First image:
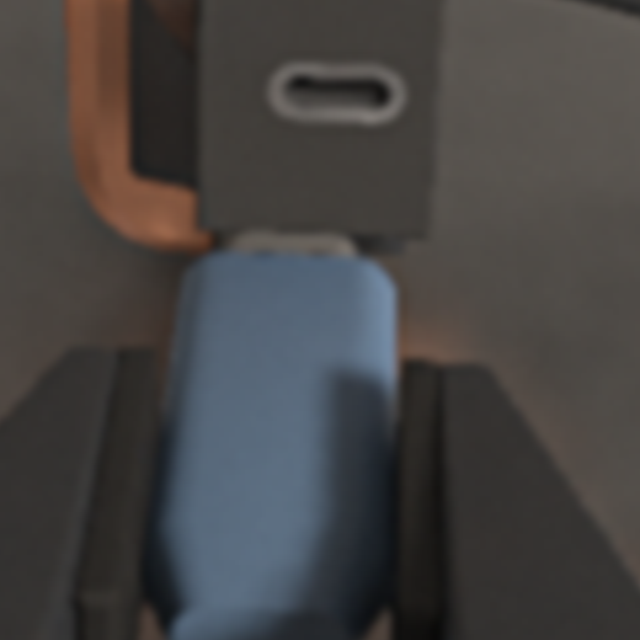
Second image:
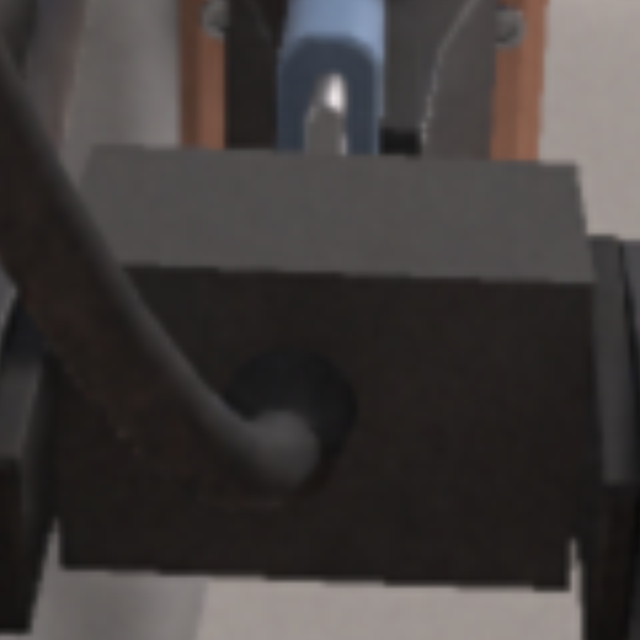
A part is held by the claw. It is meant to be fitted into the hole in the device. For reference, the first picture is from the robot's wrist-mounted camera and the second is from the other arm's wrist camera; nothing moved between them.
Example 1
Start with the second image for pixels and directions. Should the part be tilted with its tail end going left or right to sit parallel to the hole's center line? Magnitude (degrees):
0°
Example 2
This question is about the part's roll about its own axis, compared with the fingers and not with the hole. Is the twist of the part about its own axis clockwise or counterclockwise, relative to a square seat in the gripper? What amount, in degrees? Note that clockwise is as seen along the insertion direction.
0°
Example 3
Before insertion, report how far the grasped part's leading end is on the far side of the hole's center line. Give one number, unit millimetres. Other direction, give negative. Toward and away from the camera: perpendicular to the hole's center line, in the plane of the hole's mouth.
3
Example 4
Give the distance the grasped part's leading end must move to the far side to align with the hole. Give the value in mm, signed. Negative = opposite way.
-3
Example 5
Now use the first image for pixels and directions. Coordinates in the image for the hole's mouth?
(336, 92)
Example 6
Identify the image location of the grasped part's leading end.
(292, 248)
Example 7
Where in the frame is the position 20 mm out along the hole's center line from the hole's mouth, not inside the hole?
(331, 216)
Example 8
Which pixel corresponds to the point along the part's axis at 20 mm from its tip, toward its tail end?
(279, 410)
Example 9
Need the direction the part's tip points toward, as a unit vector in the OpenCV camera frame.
[0.06, -0.45, 0.89]
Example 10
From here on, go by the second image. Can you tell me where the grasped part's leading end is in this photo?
(323, 160)
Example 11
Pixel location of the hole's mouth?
(305, 273)
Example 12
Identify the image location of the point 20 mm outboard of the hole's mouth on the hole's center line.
(319, 152)
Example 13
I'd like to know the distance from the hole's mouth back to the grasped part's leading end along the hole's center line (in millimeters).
25
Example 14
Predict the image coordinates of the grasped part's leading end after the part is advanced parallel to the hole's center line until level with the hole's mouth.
(307, 312)
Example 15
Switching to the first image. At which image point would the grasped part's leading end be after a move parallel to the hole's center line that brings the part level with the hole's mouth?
(303, 89)
